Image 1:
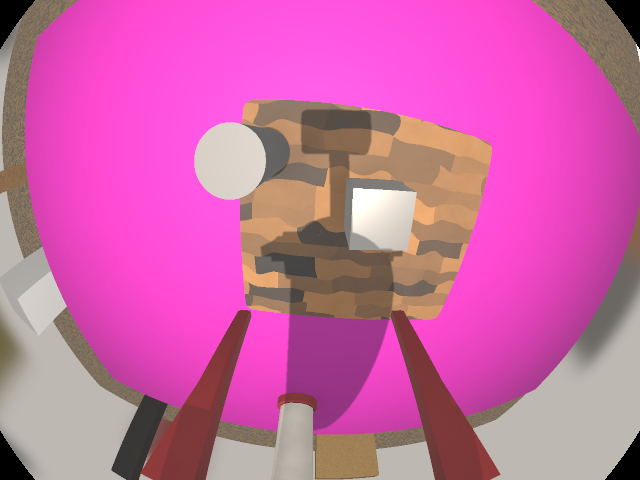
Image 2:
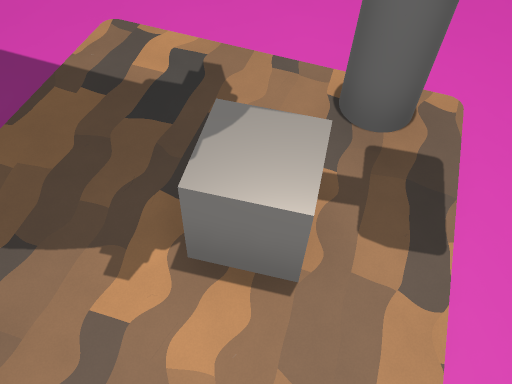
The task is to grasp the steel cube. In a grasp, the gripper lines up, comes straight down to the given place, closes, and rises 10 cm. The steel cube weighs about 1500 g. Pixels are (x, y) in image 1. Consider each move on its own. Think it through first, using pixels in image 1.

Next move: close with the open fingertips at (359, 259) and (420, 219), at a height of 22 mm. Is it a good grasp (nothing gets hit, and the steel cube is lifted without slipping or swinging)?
Way in: clear.
The fingers overlap it by 35 mm from their tips.
They meet a corner or a slope.
That's too steep for friction to hold.
Answer: No

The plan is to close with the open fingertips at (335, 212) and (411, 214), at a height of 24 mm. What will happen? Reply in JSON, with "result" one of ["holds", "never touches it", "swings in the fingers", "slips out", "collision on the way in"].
Way in: clear.
The fingers overlap it by 33 mm from their tips.
Width at the pads: 57 mm
Once gripped, the pads press on it head-on.
Weight: about 1500 g
Center of mass: (376, 211), 3 mm horizontally from the middle of where it's gripped
The pads can hold that.
Answer: {"result": "holds"}

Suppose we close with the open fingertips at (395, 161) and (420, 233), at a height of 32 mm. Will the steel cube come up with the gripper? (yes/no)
Way in: clear.
The fingers overlap it by 25 mm from their tips.
They meet a corner or a slope.
That's too steep for friction to hold.
Answer: no

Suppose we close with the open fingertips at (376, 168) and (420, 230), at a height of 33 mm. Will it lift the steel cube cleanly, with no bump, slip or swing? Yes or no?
Way in: clear.
The fingers overlap it by 24 mm from their tips.
They meet a corner or a slope.
That's too steep for friction to hold.
Answer: No

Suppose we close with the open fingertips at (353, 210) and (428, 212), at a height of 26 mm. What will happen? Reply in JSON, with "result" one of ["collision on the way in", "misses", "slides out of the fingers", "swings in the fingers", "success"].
Way in: a finger hits the steel cube at (357, 222).
Answer: {"result": "collision on the way in"}
